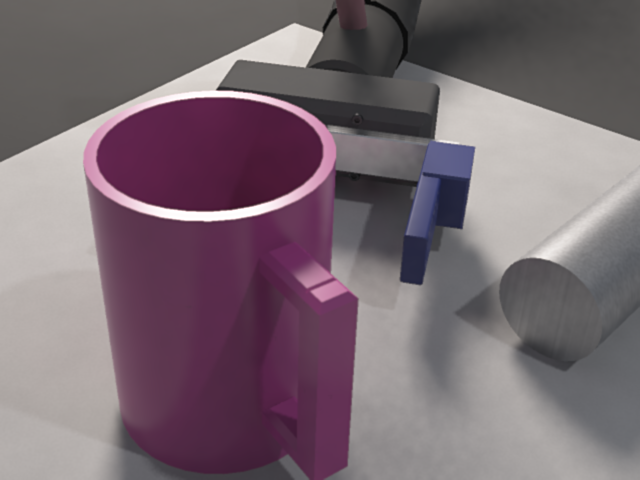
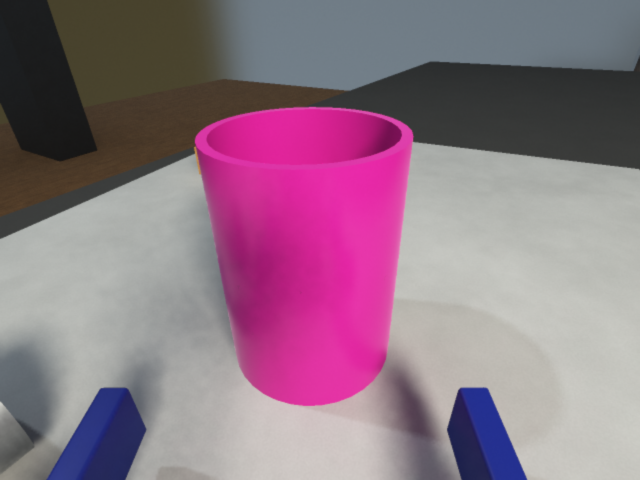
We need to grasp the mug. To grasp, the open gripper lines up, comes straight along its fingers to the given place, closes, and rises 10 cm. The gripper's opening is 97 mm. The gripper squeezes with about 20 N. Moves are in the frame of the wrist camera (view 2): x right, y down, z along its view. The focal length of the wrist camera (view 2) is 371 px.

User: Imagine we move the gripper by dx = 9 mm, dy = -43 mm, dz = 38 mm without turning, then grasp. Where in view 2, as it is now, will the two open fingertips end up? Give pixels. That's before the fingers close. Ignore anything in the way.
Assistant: (205, 264) and (441, 262)

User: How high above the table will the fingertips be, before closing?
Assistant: 44 mm

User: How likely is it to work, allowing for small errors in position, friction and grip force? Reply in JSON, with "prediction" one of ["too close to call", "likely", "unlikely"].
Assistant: {"prediction": "likely"}
